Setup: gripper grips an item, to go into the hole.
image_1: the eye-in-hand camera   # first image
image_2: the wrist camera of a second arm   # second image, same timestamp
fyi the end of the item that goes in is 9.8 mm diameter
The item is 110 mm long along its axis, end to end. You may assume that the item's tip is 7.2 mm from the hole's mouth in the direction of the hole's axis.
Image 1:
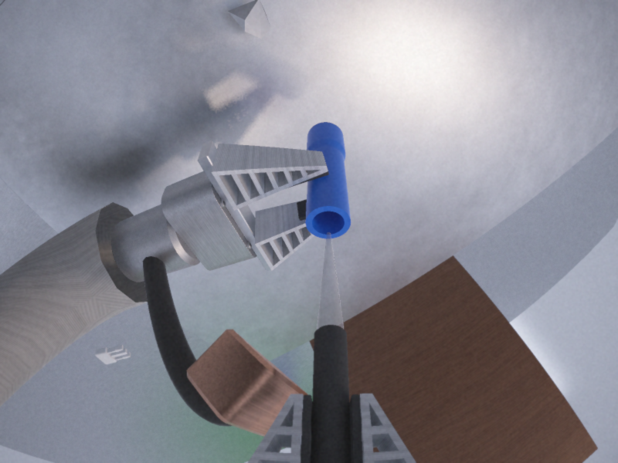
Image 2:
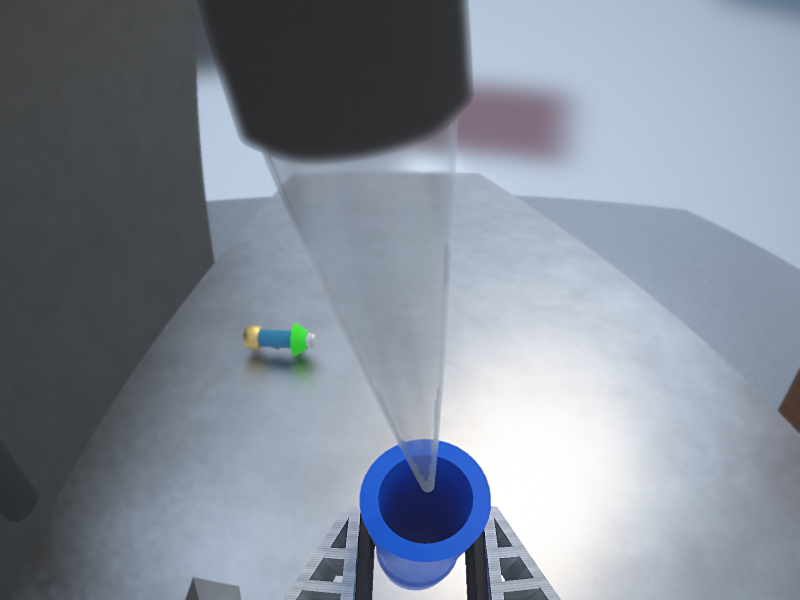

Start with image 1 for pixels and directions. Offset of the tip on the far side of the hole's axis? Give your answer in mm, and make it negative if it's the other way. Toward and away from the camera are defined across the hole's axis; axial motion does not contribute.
0

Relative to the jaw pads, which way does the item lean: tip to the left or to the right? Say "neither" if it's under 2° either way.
neither

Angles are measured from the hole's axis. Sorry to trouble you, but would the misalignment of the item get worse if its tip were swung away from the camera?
Yes
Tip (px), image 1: (328, 233)
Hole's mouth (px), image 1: (328, 223)
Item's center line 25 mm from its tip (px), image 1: (329, 272)
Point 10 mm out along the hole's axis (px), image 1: (328, 238)
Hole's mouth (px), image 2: (425, 498)
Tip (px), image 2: (427, 486)
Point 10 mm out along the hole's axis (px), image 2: (428, 480)
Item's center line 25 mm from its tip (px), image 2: (412, 409)
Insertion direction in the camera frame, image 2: [0.02, 0.67, 0.74]
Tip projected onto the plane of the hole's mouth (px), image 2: (425, 498)
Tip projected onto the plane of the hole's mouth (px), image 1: (328, 223)
